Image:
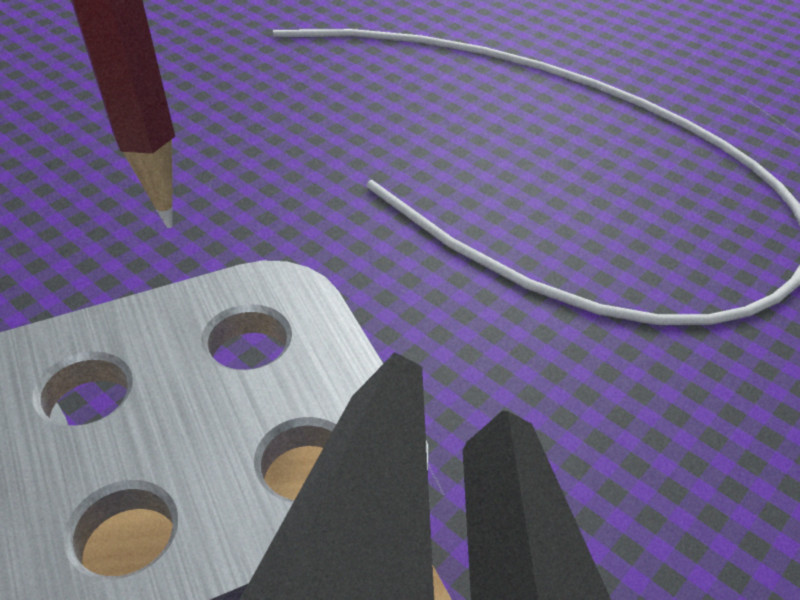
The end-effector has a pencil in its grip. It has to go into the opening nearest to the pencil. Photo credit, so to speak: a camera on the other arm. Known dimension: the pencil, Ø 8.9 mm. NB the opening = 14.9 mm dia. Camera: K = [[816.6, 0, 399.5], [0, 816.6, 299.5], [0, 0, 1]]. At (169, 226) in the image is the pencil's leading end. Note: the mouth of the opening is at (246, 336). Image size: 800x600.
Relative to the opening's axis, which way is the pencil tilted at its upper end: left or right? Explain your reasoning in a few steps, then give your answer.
Bottom at (169, 226)
30 mm back along its center line: (123, 62)
If it were straight, that would be at (132, 49)
The difference has a component of 9.8 px left
At about 7.99 px/mm, that's 9.8 / 7.99 = 1.2 mm
Its upper end leans asin(1.2 / 30) = 2° that way, so its bottom points right
Answer: left
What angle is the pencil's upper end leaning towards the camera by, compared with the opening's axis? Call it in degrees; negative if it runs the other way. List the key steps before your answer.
Bottom at (169, 226)
30 mm back along its center line: (123, 62)
If it were straight, that would be at (132, 49)
The difference has a component of 10.4 px towards the camera
At about 3.74 px/mm, that's 10.4 / 3.74 = 2.8 mm
Its upper end leans asin(2.8 / 30) = 5° that way, so its bottom points away from the camera
Answer: 5
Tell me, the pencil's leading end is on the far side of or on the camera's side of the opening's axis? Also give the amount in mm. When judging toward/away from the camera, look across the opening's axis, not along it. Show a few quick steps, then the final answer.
Bottom at (169, 226), opening at (246, 336)
Gap along the axis ≈ 31.4 mm
Pushed straight in, it lands at (197, 357)
Its miss has a component of 12.6 px towards the camera
Scale that way ≈ 3.93 px/mm
Offset = 12.6 / 3.93 = 3.2 mm
Answer: camera's side, 3.2 mm
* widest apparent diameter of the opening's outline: 80 px
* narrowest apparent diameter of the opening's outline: 57 px
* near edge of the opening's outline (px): (252, 365)
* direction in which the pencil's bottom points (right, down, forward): [-0.02, 0.63, 0.77]
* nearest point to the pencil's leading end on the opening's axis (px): (228, 205)
